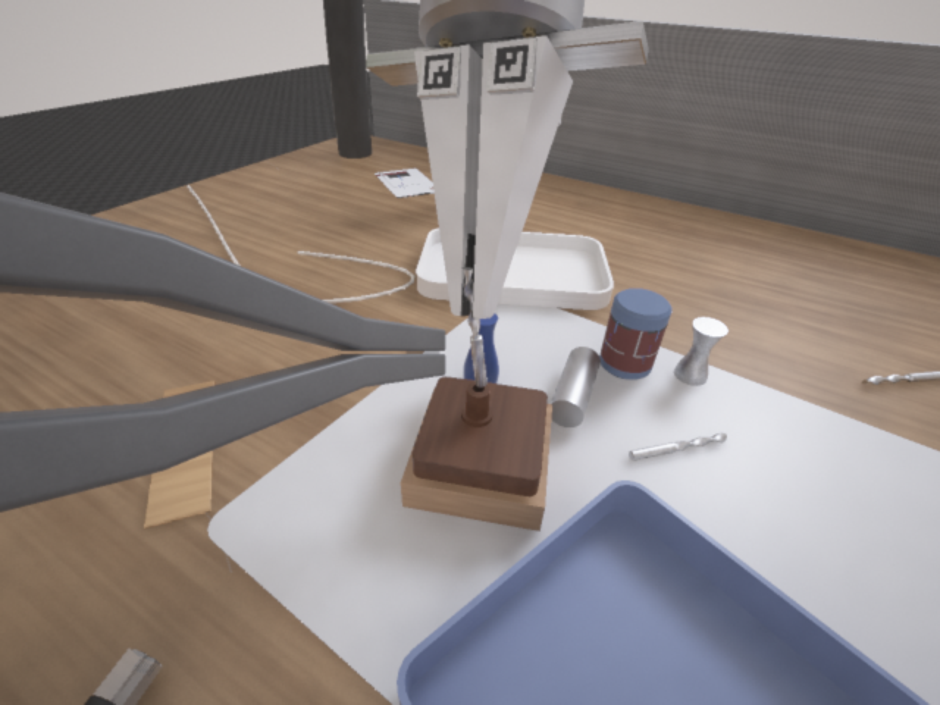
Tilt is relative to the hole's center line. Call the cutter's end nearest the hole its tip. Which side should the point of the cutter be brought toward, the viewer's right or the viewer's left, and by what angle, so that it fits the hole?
The viewer's left, 9°
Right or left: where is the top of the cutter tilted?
left
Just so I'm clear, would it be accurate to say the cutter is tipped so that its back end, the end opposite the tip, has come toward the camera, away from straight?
No
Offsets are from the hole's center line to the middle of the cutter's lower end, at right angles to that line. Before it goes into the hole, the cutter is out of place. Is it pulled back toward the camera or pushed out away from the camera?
Pushed out
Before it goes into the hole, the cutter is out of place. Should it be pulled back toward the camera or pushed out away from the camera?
Pulled back
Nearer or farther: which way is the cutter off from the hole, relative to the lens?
Farther
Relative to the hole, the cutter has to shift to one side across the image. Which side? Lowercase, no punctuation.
left
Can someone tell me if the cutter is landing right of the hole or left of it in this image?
It's landing right of it.
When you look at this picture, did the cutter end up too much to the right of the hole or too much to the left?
right
